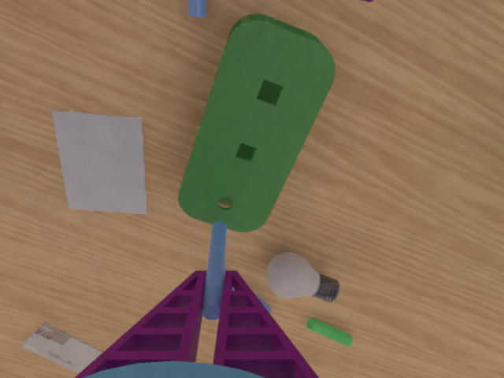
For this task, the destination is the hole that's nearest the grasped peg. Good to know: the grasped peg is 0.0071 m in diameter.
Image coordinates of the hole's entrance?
(225, 203)

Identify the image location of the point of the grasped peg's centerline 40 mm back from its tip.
(213, 291)

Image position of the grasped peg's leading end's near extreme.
(220, 221)

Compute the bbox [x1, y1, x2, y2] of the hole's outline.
[217, 196, 233, 209]

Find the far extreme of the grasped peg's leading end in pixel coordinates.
(218, 233)

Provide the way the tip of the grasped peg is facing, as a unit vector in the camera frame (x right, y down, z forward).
[-0.02, -0.51, 0.86]

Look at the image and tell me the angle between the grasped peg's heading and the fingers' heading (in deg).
8°

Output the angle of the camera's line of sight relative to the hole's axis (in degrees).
33°

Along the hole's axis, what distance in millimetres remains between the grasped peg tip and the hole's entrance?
9 mm

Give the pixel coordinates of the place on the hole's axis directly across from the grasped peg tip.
(224, 214)

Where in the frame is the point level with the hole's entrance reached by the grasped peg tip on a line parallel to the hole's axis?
(220, 216)

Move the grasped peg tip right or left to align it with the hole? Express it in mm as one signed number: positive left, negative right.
-2

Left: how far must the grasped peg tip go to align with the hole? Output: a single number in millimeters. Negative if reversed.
-2

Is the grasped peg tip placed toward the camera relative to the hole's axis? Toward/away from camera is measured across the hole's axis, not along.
no

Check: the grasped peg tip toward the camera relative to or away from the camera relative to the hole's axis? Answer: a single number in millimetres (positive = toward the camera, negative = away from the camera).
-8

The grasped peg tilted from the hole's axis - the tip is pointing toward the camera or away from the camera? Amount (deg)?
0°

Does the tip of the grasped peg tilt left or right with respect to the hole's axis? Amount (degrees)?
left, 1°
